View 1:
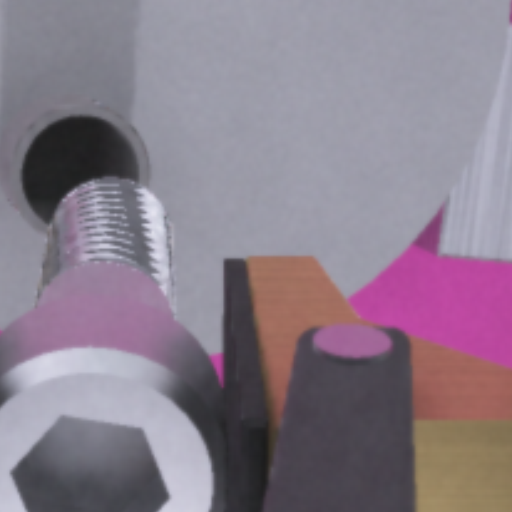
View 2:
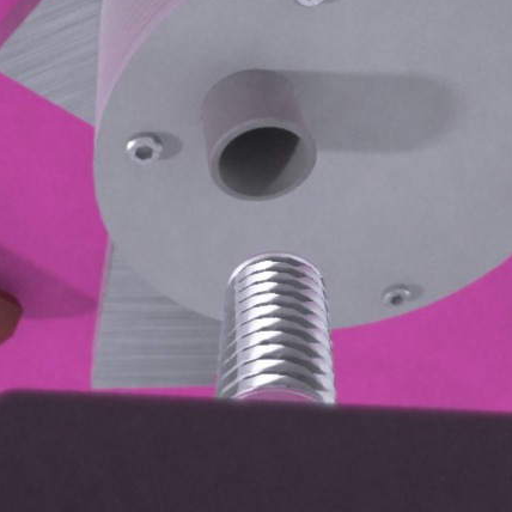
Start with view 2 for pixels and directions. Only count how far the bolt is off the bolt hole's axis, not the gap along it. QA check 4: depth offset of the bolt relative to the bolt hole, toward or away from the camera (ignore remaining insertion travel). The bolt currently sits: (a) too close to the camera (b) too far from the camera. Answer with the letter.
a
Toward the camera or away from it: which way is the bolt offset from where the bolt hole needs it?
Toward
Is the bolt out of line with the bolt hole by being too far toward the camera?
Yes
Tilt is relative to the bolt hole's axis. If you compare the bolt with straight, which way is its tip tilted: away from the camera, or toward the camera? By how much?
Away from the camera, 15 degrees
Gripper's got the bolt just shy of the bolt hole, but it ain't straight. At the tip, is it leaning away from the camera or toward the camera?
Away
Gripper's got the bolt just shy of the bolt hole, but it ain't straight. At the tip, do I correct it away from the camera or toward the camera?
Toward
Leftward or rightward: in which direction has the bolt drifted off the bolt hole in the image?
Leftward
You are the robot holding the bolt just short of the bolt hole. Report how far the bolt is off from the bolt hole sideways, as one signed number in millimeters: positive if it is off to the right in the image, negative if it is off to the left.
-2.0 mm
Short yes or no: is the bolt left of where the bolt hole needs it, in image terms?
Yes
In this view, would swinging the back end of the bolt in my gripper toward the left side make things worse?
Yes
